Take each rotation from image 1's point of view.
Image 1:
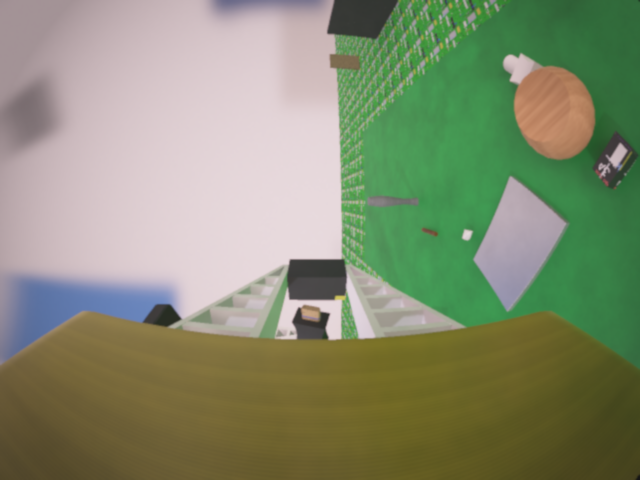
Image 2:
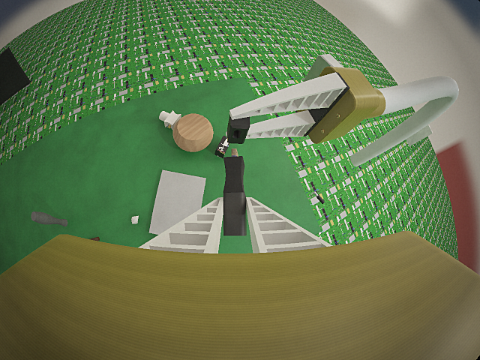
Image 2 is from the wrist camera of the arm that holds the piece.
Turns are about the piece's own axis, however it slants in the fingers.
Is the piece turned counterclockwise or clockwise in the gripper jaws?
Clockwise
